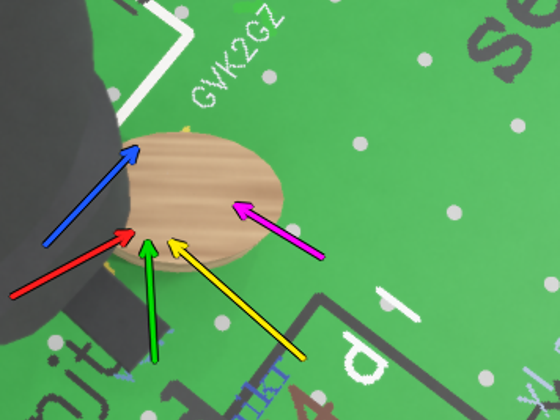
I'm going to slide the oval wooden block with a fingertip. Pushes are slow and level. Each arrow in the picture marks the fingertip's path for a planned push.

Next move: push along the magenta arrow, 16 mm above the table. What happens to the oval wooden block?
It slides, and turns counterclockwise by about 10° (seen from above).
